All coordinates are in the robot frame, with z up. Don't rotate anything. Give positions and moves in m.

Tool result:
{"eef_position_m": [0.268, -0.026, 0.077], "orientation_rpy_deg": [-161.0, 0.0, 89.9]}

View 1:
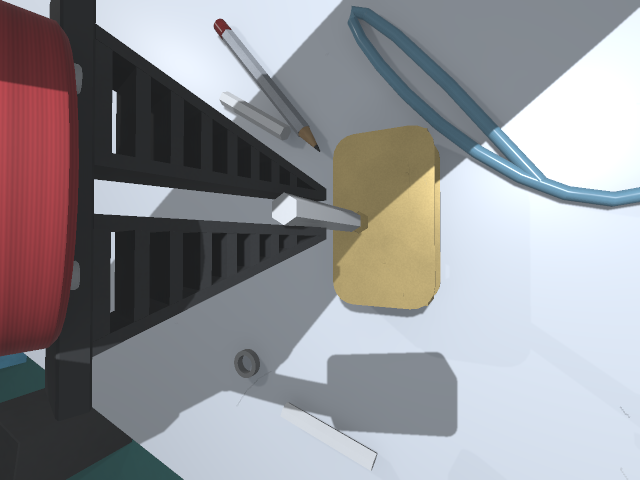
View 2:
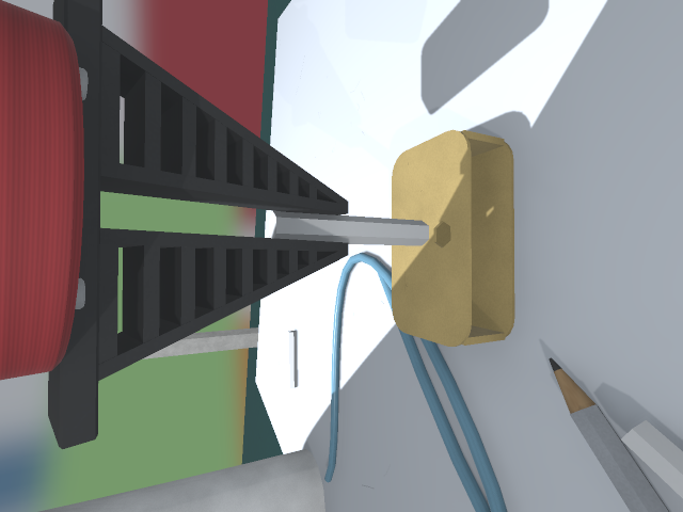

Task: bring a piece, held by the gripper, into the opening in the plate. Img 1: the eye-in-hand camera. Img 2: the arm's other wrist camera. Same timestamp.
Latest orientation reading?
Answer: [-161.0, 0.0, 89.9]
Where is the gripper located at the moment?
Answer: [0.268, -0.026, 0.077]
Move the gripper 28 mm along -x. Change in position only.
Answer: [-0.028, 0.000, 0.000]
